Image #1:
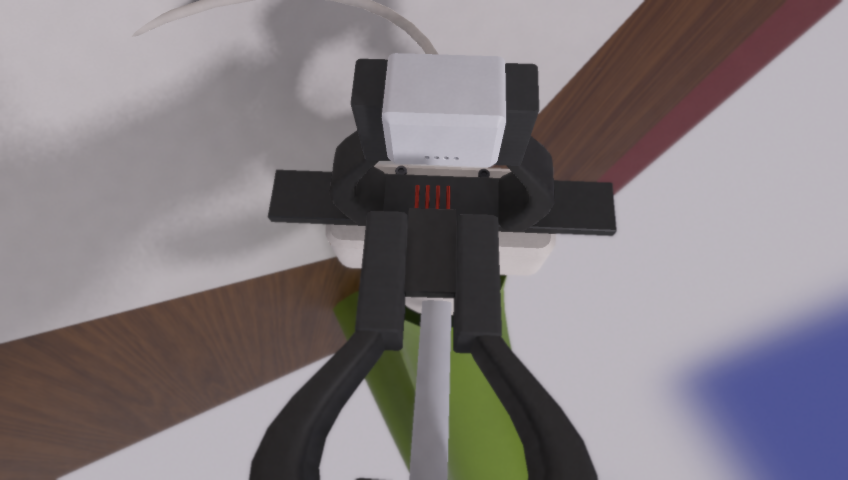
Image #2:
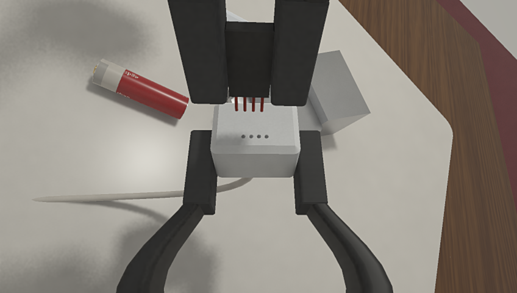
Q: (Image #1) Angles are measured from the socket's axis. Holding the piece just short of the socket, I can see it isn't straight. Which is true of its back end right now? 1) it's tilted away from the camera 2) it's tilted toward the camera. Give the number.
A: 2
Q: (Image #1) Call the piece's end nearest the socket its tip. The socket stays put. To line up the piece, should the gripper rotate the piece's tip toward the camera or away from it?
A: Rotate the tip 3° toward the camera.
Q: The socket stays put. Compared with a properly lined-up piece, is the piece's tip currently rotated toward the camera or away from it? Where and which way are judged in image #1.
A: The tip is rotated 3° away from the camera.
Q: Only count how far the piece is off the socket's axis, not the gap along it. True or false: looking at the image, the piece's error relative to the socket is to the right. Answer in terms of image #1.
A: False
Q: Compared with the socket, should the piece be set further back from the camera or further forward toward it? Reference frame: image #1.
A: Further back
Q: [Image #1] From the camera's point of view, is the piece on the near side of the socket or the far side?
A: The near side.
